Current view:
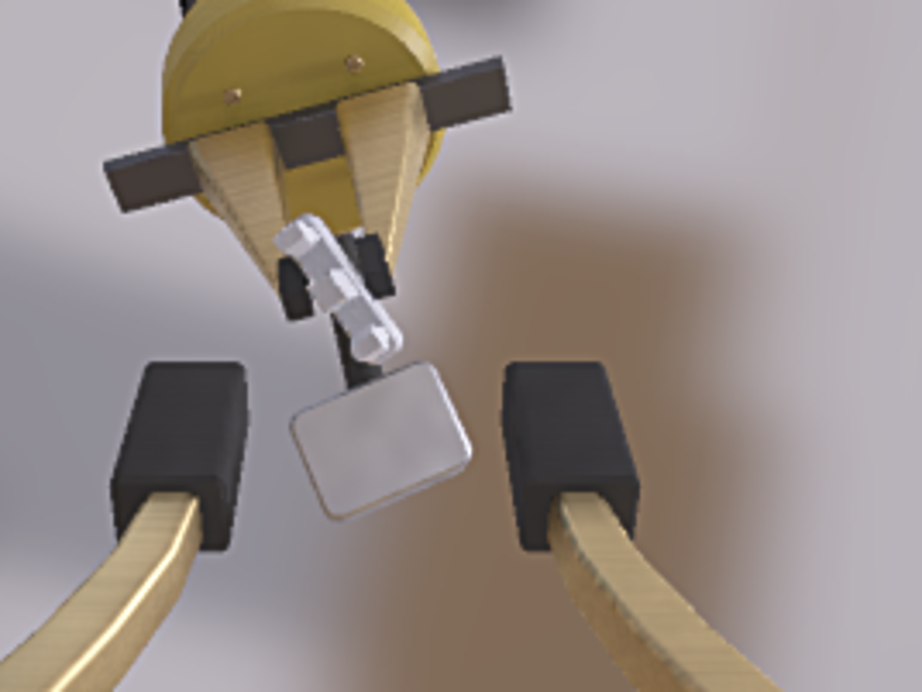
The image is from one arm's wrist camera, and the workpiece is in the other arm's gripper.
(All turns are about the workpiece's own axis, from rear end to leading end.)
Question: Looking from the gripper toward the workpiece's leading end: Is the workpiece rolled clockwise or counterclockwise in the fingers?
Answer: clockwise
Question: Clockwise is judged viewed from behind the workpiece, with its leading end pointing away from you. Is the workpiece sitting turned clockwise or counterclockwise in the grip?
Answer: clockwise
